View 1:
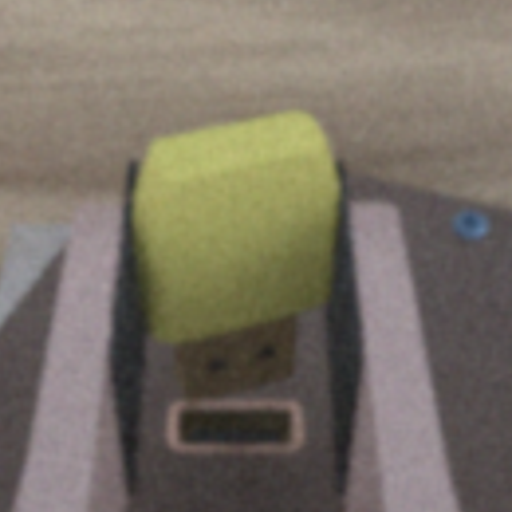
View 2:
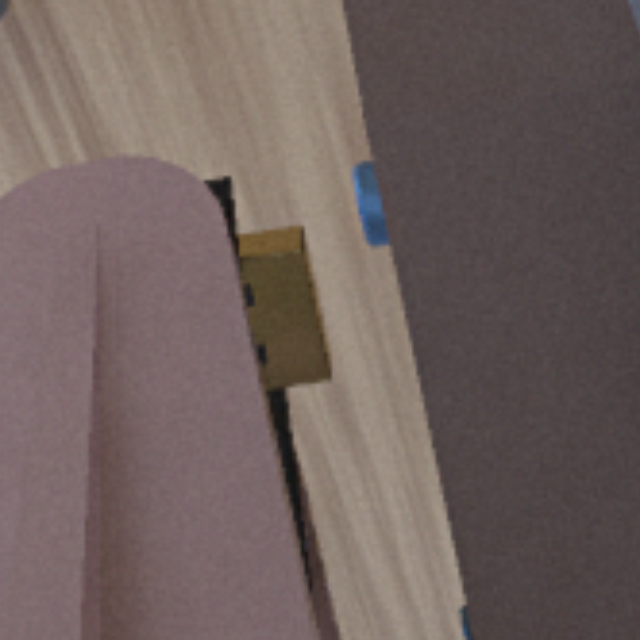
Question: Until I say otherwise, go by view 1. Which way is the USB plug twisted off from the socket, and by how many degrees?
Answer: Counterclockwise, 19.6°

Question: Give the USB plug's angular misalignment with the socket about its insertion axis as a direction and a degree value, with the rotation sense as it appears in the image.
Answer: anticlockwise 19.6 deg

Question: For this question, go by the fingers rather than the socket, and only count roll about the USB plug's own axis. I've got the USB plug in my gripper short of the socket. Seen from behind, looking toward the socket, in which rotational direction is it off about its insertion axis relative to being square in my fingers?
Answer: Counter-clockwise
